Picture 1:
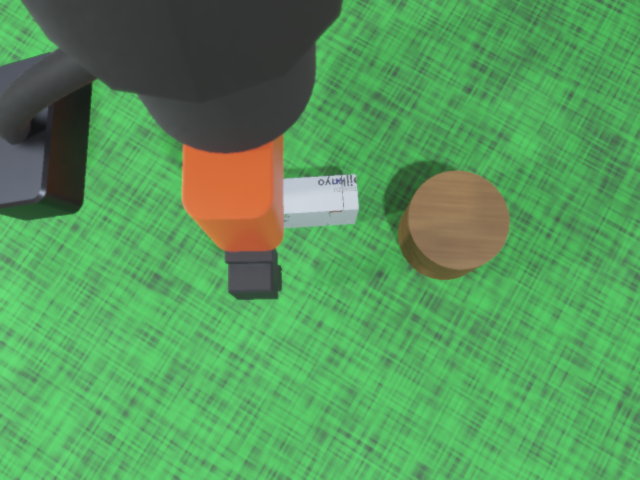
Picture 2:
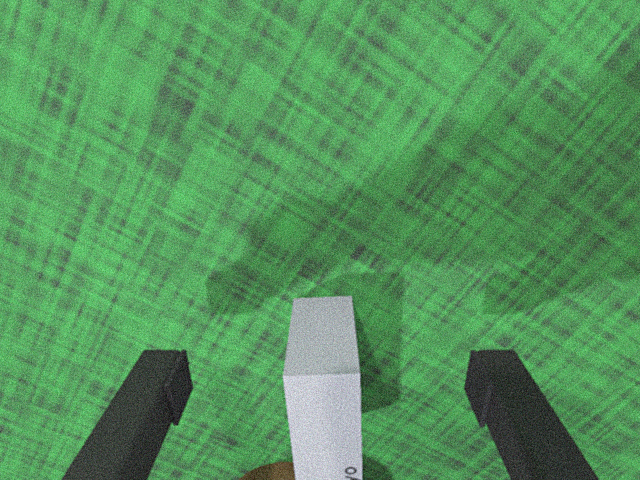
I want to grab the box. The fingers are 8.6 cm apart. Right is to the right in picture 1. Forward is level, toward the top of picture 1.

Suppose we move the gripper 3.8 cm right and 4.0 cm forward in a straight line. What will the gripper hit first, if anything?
The box
